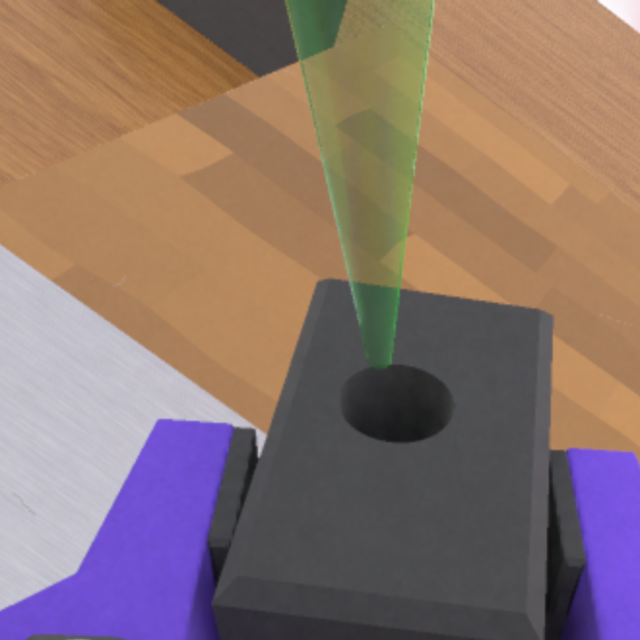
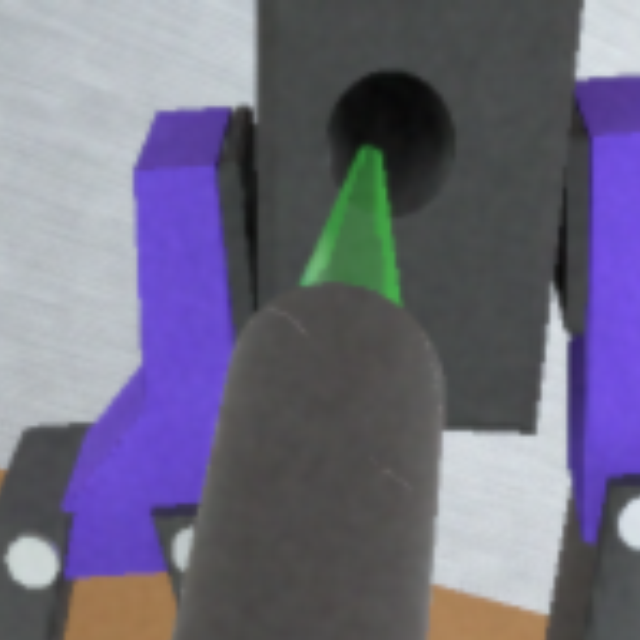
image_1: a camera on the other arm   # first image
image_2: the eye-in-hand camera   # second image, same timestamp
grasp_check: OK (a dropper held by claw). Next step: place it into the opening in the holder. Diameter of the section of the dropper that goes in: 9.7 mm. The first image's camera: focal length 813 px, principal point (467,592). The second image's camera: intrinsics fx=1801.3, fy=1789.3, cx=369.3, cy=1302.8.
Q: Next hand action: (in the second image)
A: Tilt the dropper's rear end 3° right and 5° to the near side, pivoting on its tip. Shift the dropper 2 mm right. Then push it straight in.
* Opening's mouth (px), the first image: (396,402)
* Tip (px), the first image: (379,361)
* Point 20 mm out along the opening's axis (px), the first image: (409,174)
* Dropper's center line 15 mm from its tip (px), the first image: (370,194)
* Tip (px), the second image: (369,160)
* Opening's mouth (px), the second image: (390,145)
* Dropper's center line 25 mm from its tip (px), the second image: (345,325)
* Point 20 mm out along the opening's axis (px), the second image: (390,243)
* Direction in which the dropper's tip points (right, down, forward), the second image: [0.06, -0.82, 0.57]
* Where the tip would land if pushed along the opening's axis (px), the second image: (369,142)
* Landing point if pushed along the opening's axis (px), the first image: (378,398)
